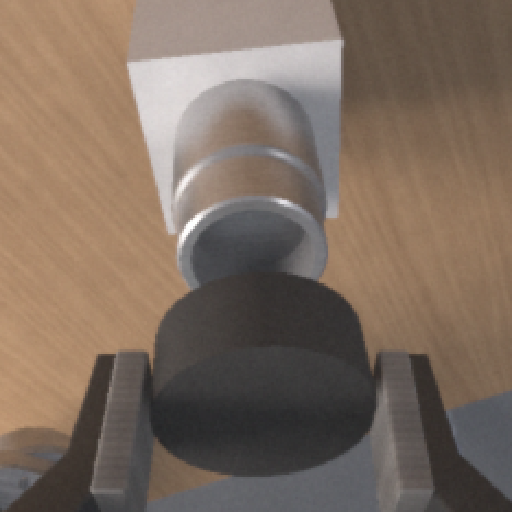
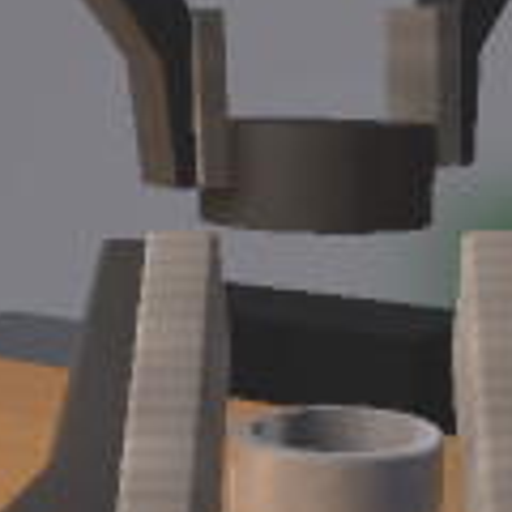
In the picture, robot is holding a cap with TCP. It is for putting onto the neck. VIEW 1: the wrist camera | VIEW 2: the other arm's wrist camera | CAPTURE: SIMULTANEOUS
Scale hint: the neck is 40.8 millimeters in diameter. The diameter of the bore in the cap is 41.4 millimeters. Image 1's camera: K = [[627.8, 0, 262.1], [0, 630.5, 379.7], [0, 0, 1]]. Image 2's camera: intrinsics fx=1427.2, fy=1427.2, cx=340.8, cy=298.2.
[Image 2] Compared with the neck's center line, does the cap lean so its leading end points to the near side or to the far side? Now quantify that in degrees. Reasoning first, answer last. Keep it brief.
If it were straight, the cap would be seen about 84° from end-on
It's seen about 84° from end-on
Its tail end leans 84 - 84 = 0°
Final answer: 0 degrees
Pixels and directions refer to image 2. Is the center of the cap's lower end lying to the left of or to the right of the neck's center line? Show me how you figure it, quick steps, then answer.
Leading end at (315, 220), neck at (338, 429)
Gap along the axis ≈ 39.2 mm
Pushed straight on, it lands at (310, 418)
Its miss has a component of 28.7 px left
Scale that way ≈ 5.14 px/mm
Offset = 28.7 / 5.14 = 5.6 mm
Final answer: Left
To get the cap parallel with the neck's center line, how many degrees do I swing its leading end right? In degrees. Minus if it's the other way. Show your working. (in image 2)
Leading end at (315, 220)
10 mm back along its center line: (316, 169)
If it were straight, that would be at (316, 169)
The difference has a component of 0.0 px left
At about 5.21 px/mm, that's 0.0 / 5.21 = 0.0 mm
Its tail end leans asin(0.0 / 10) = 0° that way
Final answer: 0
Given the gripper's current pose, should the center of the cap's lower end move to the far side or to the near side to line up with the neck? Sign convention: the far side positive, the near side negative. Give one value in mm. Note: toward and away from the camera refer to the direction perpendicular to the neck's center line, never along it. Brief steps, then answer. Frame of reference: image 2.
Image 2: leading end at (315, 220), neck at (338, 429)
Image 1: leading end at (259, 348), neck at (253, 261)
Let g be the gap along the axis, d the offset away from image 2's camera, and s the offset to the right in image 2
s ≈ -5.6 mm
In image 2 it looks 40.0 mm out along the axis: 0.97 g + 0.24 d = 40.0
In image 1 it looks 18.6 mm out along the axis: 0.66 g - 0.62 d + 0.42 s = 18.6
Solving: g = 39.3 mm, d = 8.0 mm
Final answer: -8.0
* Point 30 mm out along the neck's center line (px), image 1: (259, 346)
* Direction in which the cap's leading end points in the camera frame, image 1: [-0.06, -0.79, 0.61]
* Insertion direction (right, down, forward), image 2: [-0.03, 0.99, 0.15]
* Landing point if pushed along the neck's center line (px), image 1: (250, 232)
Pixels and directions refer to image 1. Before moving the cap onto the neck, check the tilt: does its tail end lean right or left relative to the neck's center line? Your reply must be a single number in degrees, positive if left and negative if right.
0
